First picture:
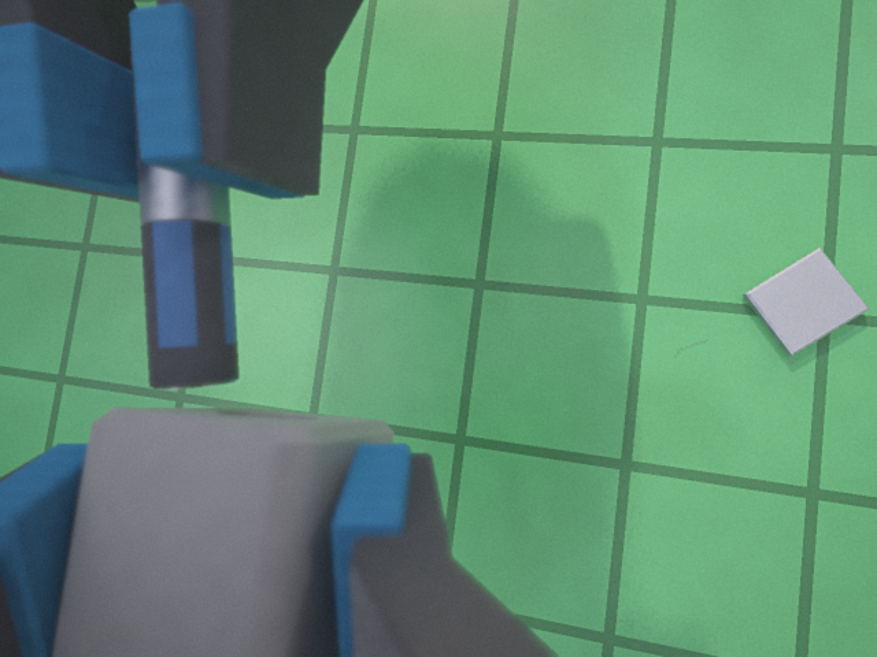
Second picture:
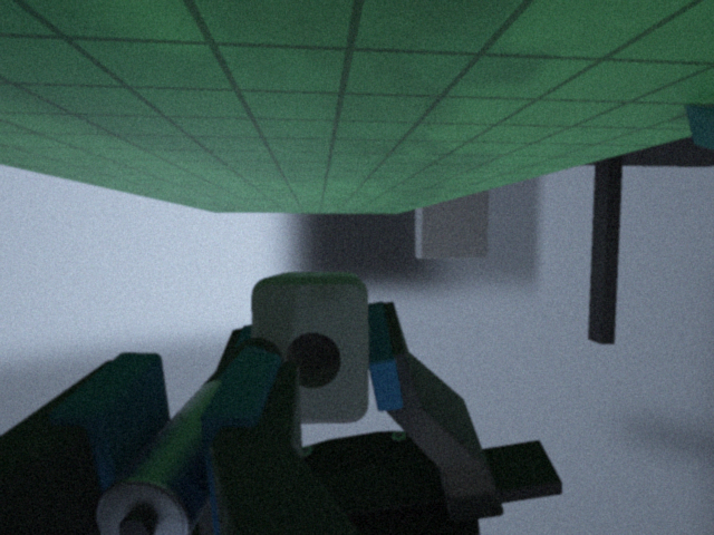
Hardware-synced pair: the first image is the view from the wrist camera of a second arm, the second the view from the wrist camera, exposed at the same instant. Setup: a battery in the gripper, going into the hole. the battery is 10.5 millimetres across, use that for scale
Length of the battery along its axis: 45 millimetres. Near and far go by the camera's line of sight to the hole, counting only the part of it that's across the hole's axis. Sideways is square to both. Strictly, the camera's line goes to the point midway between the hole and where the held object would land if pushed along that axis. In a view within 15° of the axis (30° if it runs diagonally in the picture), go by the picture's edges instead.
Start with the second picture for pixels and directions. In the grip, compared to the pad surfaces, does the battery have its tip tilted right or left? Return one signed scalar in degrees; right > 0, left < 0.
+3

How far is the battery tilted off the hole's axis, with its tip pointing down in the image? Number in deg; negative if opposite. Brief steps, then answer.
Tip at [259, 360]
30 mm back along its center line: [197, 446]
If it were straight, that would be at [217, 412]
The difference has a component of 34.8 px down in the image
At about 7.12 px/mm, that's 34.8 / 7.12 = 4.9 mm
Its back end leans asin(4.9 / 30) = 9° that way, so its tip points up in the image
Answer: -9

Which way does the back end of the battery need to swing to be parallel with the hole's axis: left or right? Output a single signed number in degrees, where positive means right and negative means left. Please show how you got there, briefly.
Tip at [259, 360]
30 mm back along its center line: [197, 446]
If it were straight, that would be at [217, 412]
The difference has a component of 22.0 px left
At about 7.27 px/mm, that's 22.0 / 7.27 = 3.0 mm
Its back end leans asin(3.0 / 30) = 6° that way, so its tip points right
Answer: +6

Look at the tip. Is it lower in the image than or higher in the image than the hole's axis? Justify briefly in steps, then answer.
Tip at [259, 360], hole at [312, 360]
Gap along the axis ≈ 3.0 mm
Pushed straight in, it lands at [261, 357]
Its miss has a component of 3.7 px up in the image
Scale that way ≈ 4.6 px/mm
Offset = 3.7 / 4.6 = 0.8 mm
Answer: higher
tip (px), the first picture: [195, 384]
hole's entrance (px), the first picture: [268, 415]
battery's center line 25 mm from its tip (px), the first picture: [185, 190]
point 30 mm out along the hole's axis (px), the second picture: [299, 409]
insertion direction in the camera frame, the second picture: [-0.04, -0.02, 1.00]
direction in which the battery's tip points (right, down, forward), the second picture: [0.07, -0.19, 0.98]
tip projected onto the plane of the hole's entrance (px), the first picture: [192, 408]

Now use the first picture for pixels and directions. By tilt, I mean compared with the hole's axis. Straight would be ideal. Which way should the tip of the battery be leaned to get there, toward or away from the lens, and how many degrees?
Toward the lens, 5°
